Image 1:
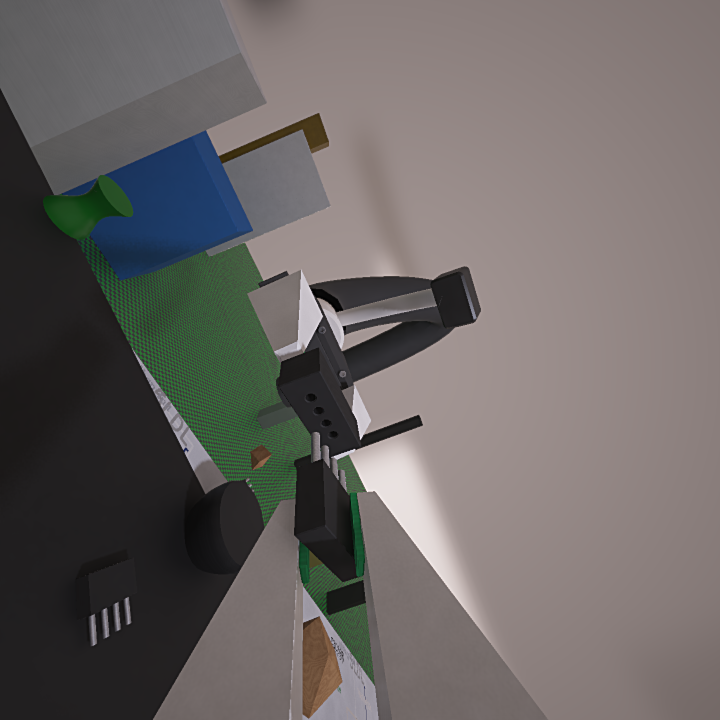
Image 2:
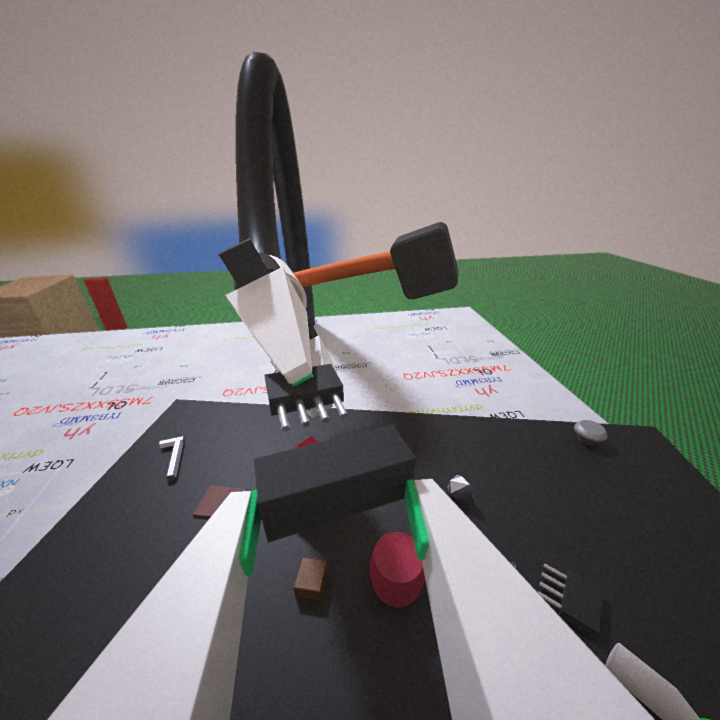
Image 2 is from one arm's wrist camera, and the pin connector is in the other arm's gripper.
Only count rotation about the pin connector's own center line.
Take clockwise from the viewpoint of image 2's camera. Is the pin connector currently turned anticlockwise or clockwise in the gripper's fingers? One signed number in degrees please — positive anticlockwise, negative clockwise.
-22
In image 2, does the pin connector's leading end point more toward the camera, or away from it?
toward
